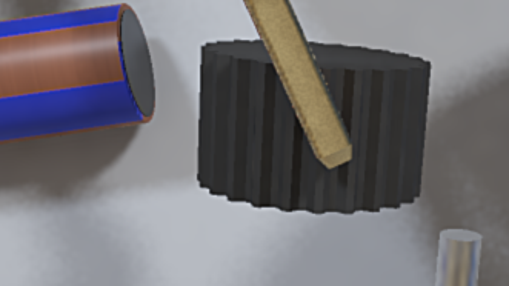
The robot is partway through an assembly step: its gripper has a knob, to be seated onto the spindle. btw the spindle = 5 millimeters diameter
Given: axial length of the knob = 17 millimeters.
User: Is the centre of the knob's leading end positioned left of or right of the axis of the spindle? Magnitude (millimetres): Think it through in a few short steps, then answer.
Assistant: Leading end at (310, 184), spindle at (461, 234)
Gap along the axis ≈ 1.5 mm
Pushed straight on, it lands at (309, 196)
Its miss has a component of 153.8 px left
Scale that way ≈ 8.06 px/mm
Offset = 153.8 / 8.06 = 19.1 mm
So: left, 19.1 mm
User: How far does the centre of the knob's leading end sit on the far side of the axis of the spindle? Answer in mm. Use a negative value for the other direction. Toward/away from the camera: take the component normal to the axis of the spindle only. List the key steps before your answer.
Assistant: Leading end at (310, 184), spindle at (461, 234)
Gap along the axis ≈ 1.5 mm
Pushed straight on, it lands at (309, 196)
Its miss has a component of 26.8 px away from the camera
Scale that way ≈ 2.08 px/mm
Offset = 26.8 / 2.08 = 12.9 mm
So: 12.9
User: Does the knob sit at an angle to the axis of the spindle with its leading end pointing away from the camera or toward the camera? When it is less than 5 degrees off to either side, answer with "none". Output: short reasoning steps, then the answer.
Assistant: If it were straight, the knob would be seen about 76° from end-on
It's seen about 76° from end-on
Its rear end leans 76 - 76 = 0°
So: none
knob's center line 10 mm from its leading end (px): (314, 108)
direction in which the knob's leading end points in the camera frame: [-0.09, 0.96, 0.26]
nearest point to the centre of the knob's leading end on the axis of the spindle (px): (462, 222)
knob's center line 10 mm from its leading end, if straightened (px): (314, 108)
